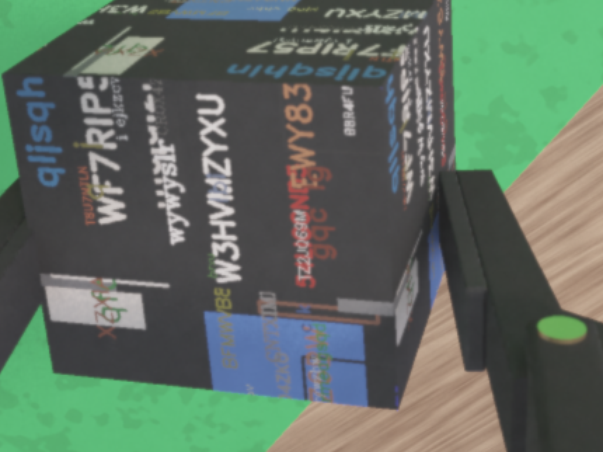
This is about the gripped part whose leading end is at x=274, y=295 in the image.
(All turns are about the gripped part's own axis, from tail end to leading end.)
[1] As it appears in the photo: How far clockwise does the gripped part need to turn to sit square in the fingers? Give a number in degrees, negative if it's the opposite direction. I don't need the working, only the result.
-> -14.2

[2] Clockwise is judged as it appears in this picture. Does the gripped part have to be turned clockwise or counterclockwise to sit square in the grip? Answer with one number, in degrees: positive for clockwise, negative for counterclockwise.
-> -14.2

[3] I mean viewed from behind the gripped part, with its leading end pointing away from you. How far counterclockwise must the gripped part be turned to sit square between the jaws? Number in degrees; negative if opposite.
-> +14.2

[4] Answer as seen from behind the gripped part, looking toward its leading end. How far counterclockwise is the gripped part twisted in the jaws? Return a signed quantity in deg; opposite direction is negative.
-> -14.2
